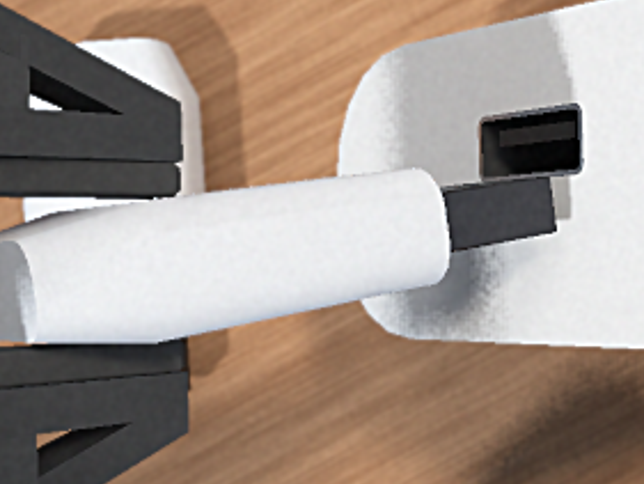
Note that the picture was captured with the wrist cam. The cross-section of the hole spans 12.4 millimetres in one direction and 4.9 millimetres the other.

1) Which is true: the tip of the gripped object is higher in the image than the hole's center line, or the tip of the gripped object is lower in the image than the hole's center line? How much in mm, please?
Lower, 5 mm
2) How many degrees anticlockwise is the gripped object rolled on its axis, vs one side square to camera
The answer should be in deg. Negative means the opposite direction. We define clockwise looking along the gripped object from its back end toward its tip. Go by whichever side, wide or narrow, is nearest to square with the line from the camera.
-3
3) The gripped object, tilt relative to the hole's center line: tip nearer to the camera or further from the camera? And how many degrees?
0°
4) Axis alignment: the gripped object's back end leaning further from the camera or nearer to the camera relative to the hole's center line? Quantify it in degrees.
0°
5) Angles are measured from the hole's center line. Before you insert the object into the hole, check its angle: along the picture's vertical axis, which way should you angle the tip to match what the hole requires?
Down
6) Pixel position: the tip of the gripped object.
x=508, y=207
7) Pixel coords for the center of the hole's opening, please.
x=529, y=144
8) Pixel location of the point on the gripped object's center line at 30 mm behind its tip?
x=138, y=268
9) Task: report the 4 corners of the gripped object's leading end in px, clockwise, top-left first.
x=460, y=184, x=552, y=175, x=559, y=232, x=468, y=236
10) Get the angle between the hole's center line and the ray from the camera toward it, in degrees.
50°
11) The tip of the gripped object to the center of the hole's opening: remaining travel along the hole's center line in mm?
2 mm
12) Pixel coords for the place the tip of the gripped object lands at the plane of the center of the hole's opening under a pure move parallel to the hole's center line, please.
x=524, y=207
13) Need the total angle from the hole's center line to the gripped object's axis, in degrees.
8°
